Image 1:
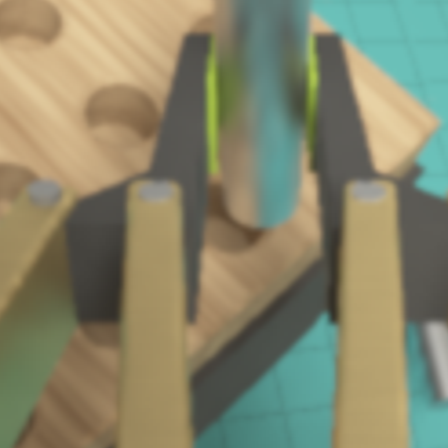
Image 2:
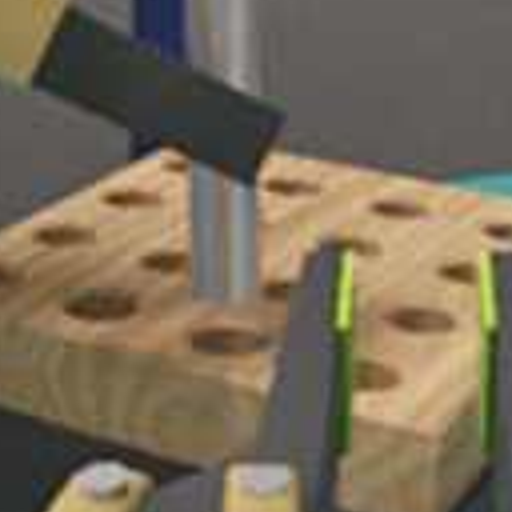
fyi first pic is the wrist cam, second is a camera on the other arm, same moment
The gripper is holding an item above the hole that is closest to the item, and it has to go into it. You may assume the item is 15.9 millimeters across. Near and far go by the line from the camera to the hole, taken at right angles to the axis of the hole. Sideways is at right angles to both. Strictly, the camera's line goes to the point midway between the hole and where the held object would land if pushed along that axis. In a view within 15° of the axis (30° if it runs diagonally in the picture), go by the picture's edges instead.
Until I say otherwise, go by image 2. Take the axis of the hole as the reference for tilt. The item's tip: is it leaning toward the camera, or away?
toward
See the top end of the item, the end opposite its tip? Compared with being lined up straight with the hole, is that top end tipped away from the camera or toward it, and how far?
Away from the camera, 12 degrees.
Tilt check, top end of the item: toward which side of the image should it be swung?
Right
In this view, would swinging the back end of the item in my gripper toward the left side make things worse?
Yes
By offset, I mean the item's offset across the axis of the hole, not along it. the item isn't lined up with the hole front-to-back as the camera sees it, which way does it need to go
back, away from the camera
